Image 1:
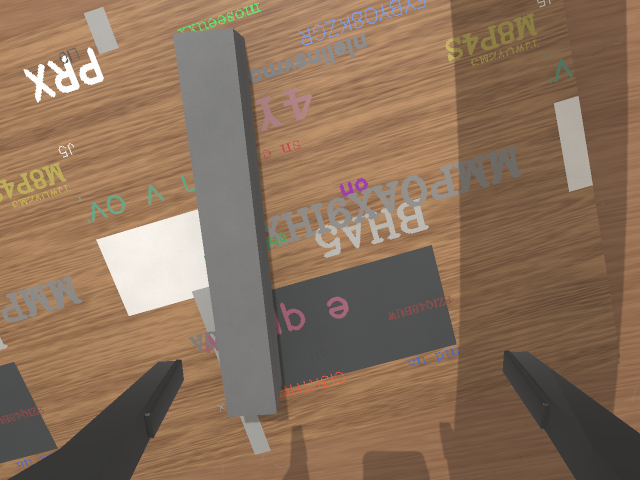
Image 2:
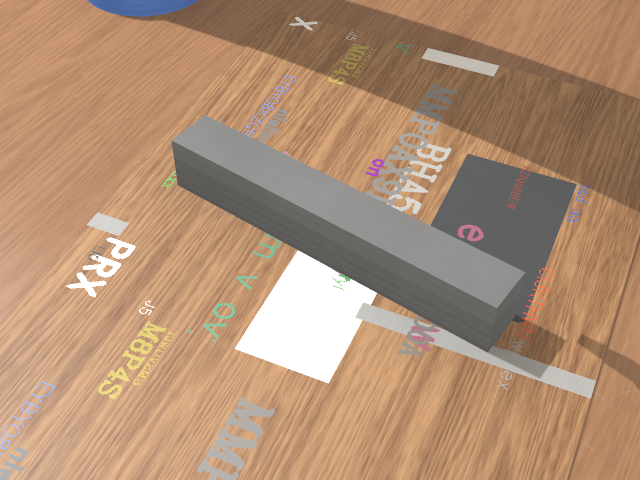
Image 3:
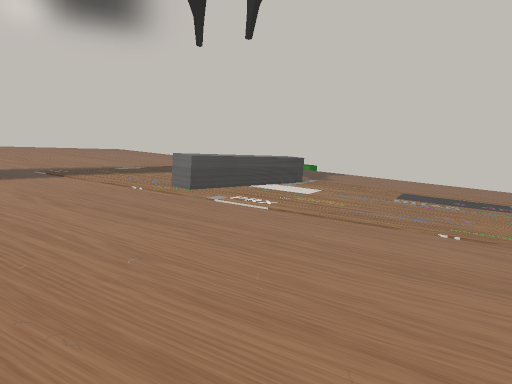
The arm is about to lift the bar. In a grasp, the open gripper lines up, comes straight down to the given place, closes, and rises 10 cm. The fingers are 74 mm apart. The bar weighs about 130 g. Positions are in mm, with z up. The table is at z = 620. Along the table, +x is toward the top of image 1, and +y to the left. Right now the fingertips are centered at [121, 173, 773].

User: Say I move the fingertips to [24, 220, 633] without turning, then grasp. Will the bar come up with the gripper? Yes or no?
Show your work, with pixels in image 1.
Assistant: Open fingertips: [180, 396] and [313, 393]
Their height above the table: 13 mm
Way in: clear.
The fingers overlap it by 18 mm from their tips.
Width at the pads: 25 mm
Once gripped, the pads press on it head-on.
Weight: about 130 g
Center of mass: [235, 234], 93 mm horizontally from the middle of where it's gripped
The pads can hold that.
Answer: Yes
